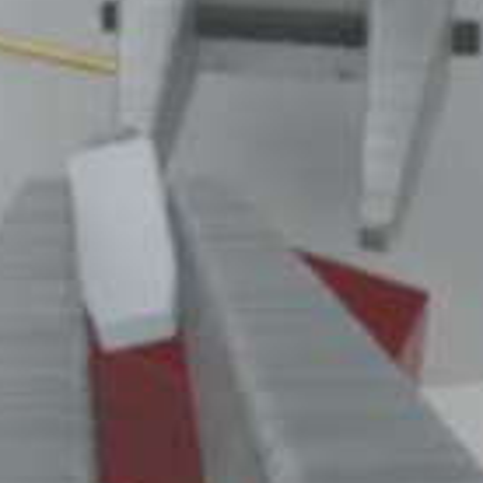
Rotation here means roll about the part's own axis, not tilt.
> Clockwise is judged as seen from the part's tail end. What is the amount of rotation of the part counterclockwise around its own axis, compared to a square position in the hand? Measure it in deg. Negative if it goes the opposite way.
14
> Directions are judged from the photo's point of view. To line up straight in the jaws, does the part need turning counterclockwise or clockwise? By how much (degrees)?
14 degrees clockwise
